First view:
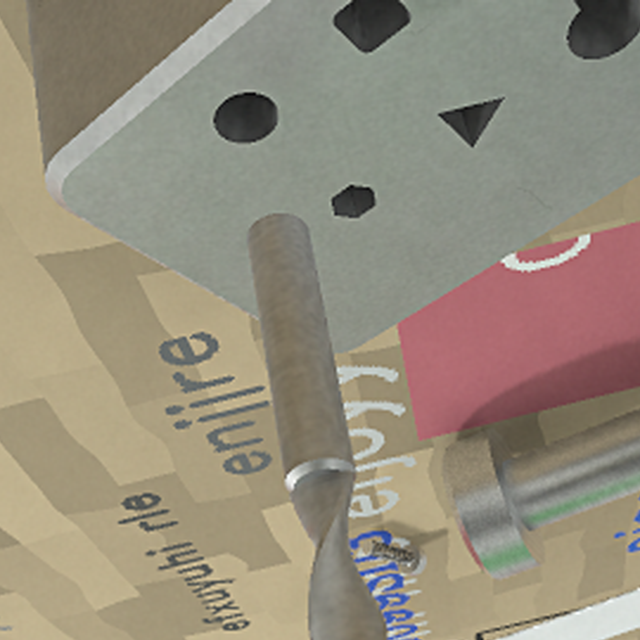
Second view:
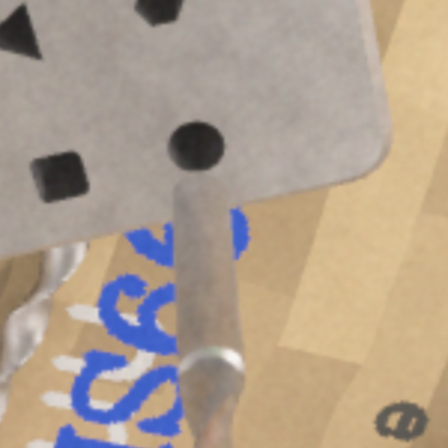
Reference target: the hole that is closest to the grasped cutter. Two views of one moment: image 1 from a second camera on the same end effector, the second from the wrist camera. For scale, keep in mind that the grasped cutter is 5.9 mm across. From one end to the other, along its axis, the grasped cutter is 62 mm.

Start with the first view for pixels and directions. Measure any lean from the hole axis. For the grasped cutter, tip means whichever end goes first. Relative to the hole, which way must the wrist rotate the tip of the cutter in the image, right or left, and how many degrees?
Left, 2 degrees

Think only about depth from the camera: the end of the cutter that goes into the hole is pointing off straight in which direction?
Away from the camera

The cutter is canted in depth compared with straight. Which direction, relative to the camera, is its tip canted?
Away from the camera

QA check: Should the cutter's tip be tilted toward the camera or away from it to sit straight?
The tip should be tilted 5° toward the camera.

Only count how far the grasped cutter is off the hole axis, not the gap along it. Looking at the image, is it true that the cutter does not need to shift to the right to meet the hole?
Yes

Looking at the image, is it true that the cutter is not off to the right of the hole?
No

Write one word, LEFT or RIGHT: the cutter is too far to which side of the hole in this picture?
RIGHT

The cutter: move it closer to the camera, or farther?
Closer

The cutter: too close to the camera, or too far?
Too far

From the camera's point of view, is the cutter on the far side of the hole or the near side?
The far side
